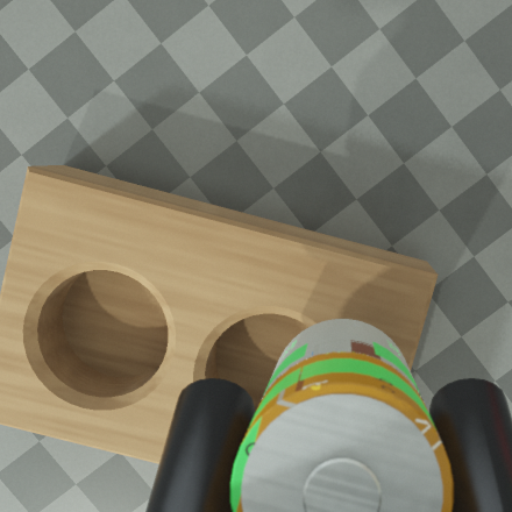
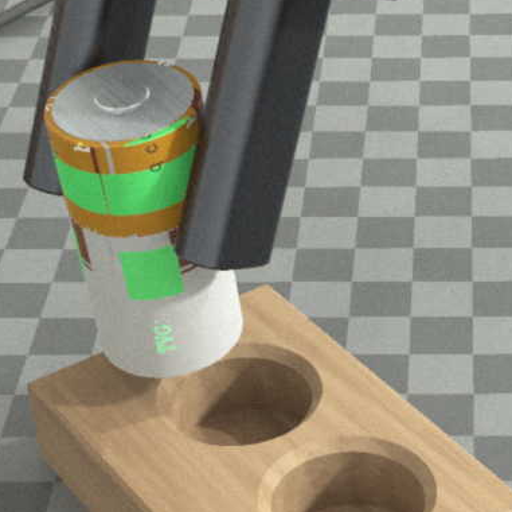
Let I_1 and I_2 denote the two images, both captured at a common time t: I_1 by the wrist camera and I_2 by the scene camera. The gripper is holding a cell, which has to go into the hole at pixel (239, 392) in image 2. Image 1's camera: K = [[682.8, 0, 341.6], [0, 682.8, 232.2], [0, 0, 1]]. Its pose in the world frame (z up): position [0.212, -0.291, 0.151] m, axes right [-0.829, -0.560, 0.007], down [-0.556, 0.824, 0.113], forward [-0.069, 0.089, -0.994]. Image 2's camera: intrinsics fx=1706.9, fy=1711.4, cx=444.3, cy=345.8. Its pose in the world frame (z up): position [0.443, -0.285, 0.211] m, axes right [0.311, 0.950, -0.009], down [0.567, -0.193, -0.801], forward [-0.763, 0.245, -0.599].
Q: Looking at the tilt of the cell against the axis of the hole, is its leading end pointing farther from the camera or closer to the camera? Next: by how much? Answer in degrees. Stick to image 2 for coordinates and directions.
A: 3.7° farther
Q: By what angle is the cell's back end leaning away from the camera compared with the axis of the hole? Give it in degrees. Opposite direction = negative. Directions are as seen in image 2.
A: -3.7
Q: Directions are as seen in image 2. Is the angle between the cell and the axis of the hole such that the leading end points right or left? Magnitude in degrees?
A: 3.5° right
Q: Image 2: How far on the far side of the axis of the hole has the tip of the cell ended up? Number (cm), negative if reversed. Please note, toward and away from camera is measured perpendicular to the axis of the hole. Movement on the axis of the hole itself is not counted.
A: 1.0
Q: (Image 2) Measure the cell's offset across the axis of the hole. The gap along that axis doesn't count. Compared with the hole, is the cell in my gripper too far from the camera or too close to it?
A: It's too far from the camera.
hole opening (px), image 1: [268, 380]
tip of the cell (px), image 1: [342, 386]
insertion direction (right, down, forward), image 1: [-0.01, -0.11, 0.99]
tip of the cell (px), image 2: [172, 331]
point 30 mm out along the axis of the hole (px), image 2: [225, 255]
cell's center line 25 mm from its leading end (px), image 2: [149, 222]
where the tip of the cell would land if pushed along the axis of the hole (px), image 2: [176, 366]
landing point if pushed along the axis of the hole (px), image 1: [341, 373]
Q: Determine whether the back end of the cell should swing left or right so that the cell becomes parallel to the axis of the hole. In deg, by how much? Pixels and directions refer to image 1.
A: 1.1° right
